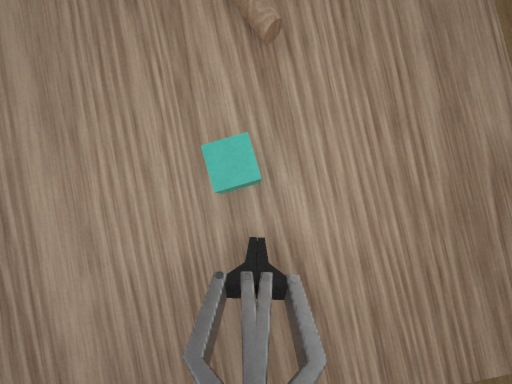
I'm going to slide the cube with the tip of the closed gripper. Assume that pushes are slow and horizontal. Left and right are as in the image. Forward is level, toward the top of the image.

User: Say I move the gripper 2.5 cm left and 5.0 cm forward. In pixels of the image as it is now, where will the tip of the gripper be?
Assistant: [221, 173]

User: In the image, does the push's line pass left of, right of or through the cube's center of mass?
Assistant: Left of it

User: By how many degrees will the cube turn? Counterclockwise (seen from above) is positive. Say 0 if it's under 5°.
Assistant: -34

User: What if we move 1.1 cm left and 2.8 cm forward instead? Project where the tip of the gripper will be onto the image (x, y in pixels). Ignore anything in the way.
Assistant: [241, 204]

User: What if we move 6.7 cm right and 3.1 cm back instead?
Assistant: [352, 290]

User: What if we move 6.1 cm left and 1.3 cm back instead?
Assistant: [169, 263]
